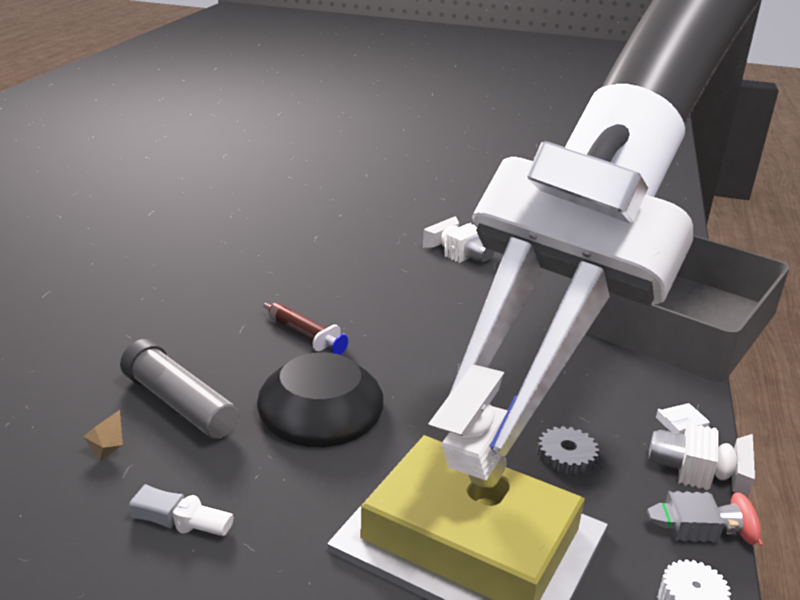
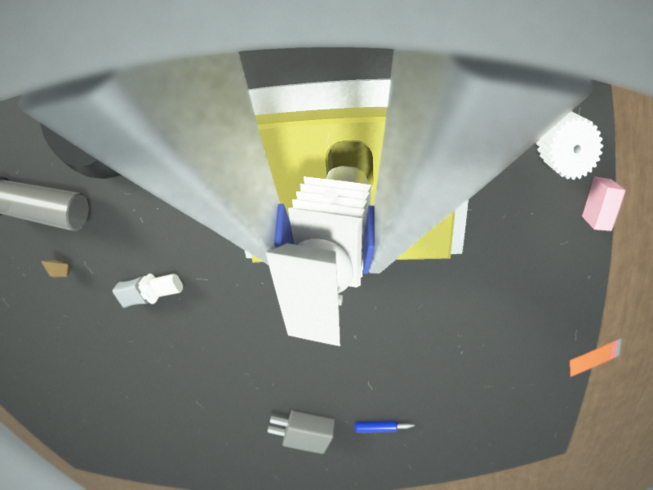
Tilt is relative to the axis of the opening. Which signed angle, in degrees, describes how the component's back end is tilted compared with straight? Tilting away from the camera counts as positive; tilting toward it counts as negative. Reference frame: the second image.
+16°
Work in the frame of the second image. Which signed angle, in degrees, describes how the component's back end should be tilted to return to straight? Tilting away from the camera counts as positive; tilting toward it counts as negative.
-16°
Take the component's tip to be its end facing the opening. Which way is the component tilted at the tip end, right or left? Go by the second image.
Right
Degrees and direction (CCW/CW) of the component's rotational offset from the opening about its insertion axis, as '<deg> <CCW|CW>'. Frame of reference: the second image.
5 CW
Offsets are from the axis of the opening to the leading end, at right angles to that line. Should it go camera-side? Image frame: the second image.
Yes.
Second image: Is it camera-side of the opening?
No.
